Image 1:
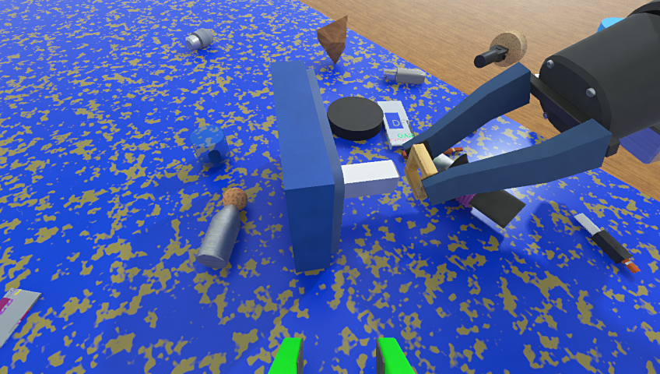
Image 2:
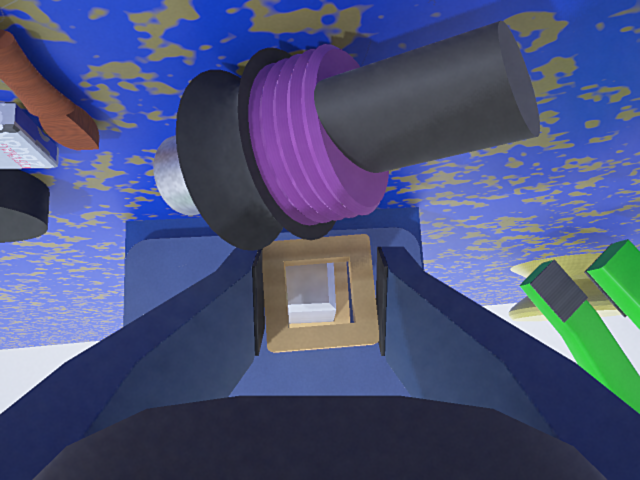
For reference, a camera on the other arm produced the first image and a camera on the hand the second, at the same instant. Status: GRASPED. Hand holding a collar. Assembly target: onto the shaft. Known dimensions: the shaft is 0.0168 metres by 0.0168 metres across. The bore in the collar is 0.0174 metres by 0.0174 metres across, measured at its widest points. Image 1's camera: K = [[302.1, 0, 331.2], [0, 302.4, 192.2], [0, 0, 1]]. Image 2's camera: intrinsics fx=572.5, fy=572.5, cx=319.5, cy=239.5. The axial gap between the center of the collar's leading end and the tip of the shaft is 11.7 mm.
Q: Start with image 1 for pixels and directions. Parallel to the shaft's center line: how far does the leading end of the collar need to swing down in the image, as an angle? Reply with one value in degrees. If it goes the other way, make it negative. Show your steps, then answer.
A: Leading end at [414, 172]
10 mm back along its center line: [427, 171]
If it were straight, that would be at [427, 171]
The difference has a component of 0.0 px down in the image
At about 1.39 px/mm, that's 0.0 / 1.39 = 0.0 mm
Its back end leans asin(0.0 / 10) = 0° that way
=> 0
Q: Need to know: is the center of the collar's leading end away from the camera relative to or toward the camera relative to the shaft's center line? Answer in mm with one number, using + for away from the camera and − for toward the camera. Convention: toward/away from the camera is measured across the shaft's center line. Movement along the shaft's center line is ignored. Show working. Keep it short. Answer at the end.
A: Leading end at [414, 172], shaft at [395, 175]
Gap along the axis ≈ 11.7 mm
Pushed straight on, it lands at [398, 174]
Its miss has a component of 3.3 px toward the camera
Scale that way ≈ 0.5 px/mm
Offset = 3.3 / 0.5 = 6.6 mm
=> -6.6
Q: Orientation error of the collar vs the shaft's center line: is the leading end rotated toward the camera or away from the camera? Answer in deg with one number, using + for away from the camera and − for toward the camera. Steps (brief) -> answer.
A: Leading end at [414, 172]
10 mm back along its center line: [427, 171]
If it were straight, that would be at [427, 171]
The difference has a component of 0.0 px toward the camera
At about 0.64 px/mm, that's 0.0 / 0.64 = 0.0 mm
Its back end leans asin(0.0 / 10) = 0° that way
=> 0
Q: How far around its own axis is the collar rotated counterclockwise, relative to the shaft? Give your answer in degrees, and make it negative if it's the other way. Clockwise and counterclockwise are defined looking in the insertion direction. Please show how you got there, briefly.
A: Across its leading end, its midline runs from [407, 158] to [421, 188]
Matched to the shaft, that would run from [407, 158] to [421, 187]
So it's rolled about 2° counterclockwise
=> 2
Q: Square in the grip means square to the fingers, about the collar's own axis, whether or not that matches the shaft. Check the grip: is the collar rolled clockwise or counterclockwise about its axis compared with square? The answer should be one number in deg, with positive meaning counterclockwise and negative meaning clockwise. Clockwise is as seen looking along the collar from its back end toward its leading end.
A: 5
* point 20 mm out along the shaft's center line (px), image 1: [421, 172]
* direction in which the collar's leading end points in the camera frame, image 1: [-0.98, 0.12, -0.13]
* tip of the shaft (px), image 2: [306, 282]
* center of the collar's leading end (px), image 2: [319, 295]
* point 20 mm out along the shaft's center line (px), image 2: [304, 271]
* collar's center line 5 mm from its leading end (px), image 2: [319, 293]
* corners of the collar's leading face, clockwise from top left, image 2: [263, 247], [366, 239], [377, 344], [270, 353]
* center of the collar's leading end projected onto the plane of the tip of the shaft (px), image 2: [319, 300]
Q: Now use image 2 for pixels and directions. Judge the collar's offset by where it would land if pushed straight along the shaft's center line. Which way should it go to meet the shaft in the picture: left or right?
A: Left
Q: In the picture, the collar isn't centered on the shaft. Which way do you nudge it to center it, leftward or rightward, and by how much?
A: Leftward, 3.9 mm
